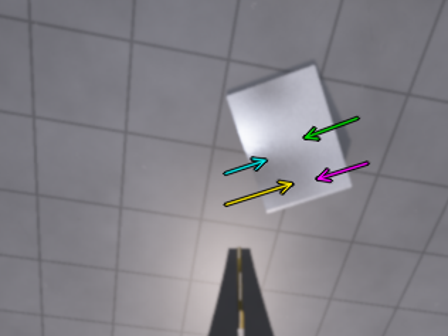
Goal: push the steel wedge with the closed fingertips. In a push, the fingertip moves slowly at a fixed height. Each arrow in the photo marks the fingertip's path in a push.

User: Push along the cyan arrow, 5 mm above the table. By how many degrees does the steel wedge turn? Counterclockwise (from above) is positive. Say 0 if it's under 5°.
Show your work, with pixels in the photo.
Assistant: The push goes from (225, 173) to (264, 160).
In the photo, it goes mostly right.
The center of mass is at (293, 152).
The push's line passes through the center of mass.
Pushing right, through the center of mass, slides it with almost no turn.
Answer: 0
